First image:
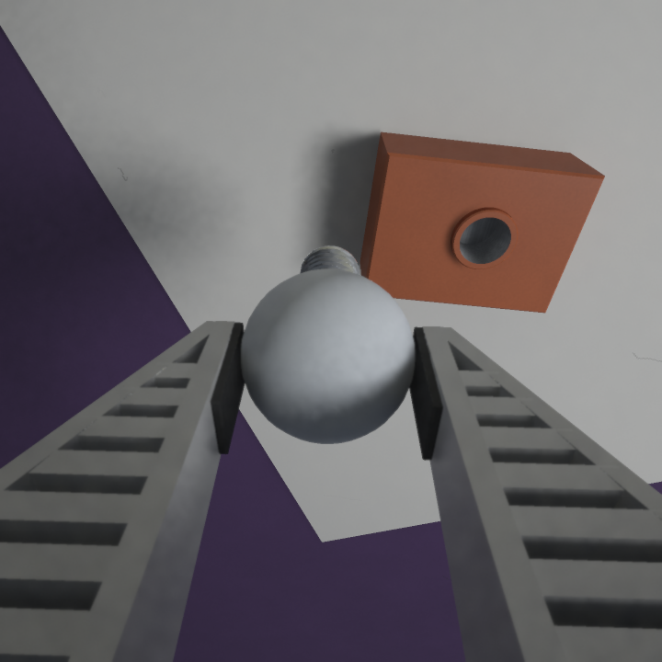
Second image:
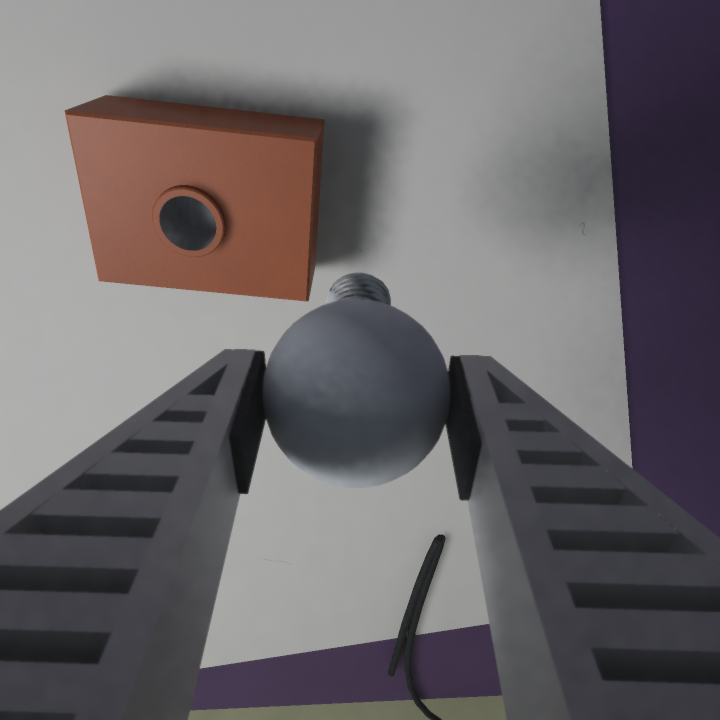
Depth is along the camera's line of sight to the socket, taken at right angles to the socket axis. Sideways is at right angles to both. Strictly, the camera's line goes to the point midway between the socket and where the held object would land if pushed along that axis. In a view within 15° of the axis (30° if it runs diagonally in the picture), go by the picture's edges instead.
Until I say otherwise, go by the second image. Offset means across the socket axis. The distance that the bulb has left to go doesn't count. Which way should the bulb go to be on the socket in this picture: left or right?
left
